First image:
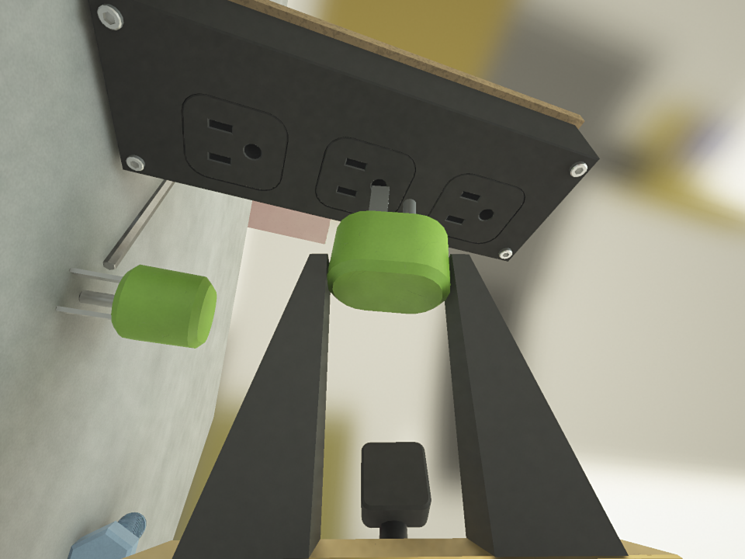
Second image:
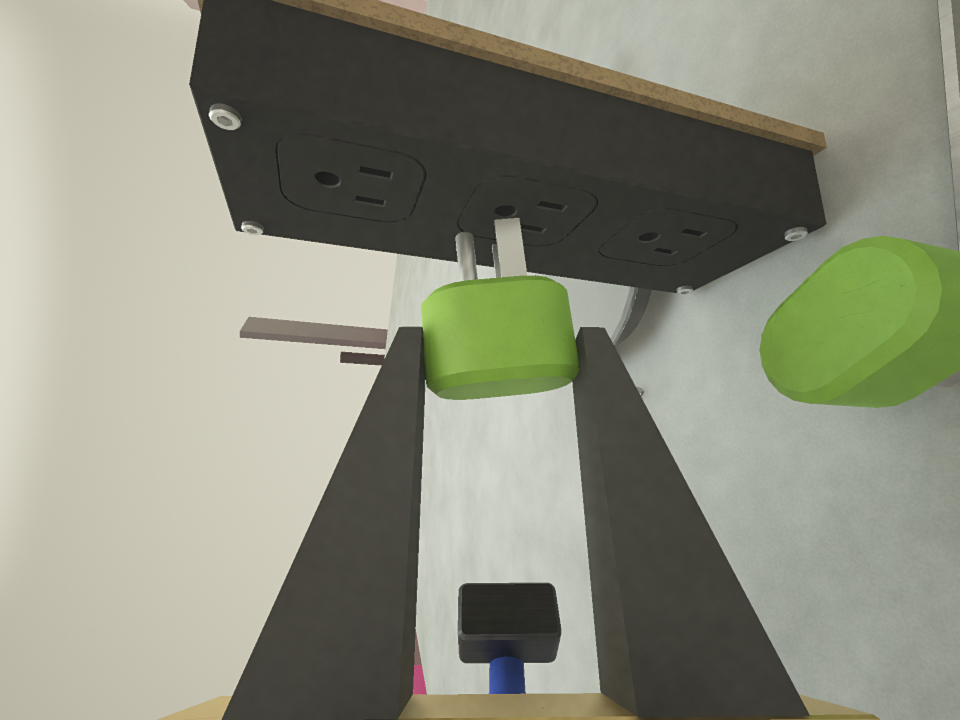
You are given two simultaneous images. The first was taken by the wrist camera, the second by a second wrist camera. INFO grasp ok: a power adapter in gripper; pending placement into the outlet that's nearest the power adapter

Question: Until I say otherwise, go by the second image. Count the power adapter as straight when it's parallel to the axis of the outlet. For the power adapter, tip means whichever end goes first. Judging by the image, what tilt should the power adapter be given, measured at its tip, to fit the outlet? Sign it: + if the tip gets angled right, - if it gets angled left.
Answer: 6°

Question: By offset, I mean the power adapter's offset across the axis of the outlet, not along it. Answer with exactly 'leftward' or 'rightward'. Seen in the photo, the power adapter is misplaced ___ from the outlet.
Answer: leftward

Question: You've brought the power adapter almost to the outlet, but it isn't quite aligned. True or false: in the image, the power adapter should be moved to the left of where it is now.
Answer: False

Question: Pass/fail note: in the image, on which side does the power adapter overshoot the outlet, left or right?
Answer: Left

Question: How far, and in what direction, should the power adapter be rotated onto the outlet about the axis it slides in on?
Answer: 17 degrees clockwise

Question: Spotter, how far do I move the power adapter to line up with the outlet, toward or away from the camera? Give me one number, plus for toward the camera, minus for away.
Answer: -4 mm

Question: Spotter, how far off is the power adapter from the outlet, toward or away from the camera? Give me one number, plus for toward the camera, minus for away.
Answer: +4 mm

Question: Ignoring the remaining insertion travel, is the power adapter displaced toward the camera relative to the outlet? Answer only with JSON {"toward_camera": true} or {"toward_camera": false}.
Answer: {"toward_camera": true}
